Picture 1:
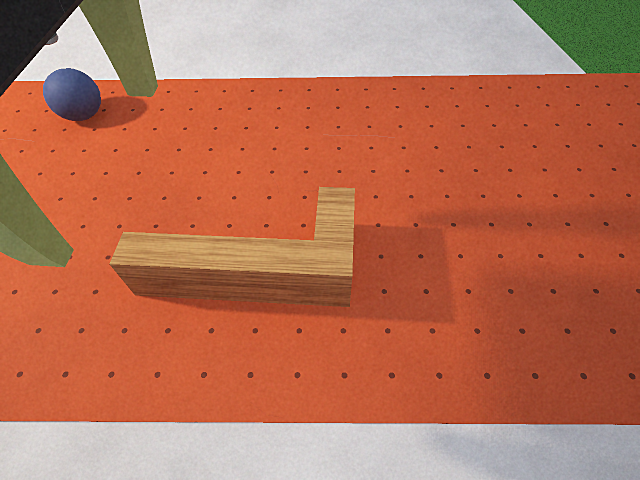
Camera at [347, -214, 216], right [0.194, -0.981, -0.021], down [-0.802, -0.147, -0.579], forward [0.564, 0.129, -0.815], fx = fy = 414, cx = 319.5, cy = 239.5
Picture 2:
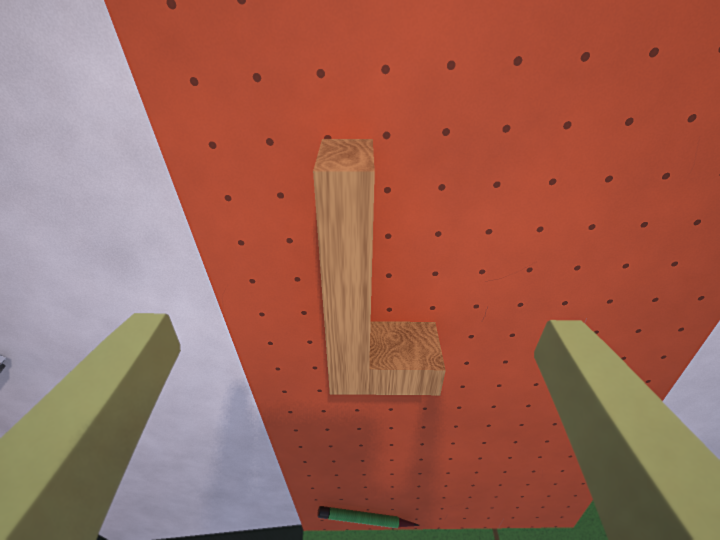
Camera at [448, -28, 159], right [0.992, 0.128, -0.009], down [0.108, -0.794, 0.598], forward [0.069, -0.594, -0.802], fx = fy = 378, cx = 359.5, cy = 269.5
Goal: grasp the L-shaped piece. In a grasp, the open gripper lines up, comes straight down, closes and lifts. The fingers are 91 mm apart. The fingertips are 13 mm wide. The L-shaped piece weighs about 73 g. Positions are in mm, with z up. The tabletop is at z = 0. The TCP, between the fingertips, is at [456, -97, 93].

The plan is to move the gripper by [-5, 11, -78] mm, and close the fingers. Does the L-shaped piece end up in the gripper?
Yes
